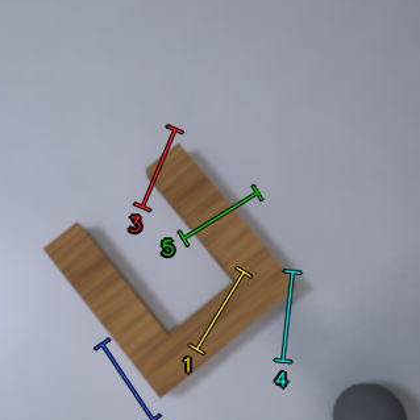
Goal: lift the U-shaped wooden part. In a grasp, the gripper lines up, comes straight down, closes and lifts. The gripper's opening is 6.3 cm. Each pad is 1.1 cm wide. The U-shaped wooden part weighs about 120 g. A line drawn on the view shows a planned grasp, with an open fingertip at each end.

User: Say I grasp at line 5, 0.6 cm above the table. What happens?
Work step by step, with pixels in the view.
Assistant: Open fingertips: (183, 238) and (257, 192)
Way in: clear.
The fingers overlap it by 1.6 cm from their tips.
Width at the pads: 2.9 cm
Once gripped, the pads press on it head-on.
Weight: about 120 g
Center of mass: (178, 279), 4.8 cm horizontally from the middle of where it's gripped
The pads can hold that.
Answer: It's held firmly, and lifts cleanly.
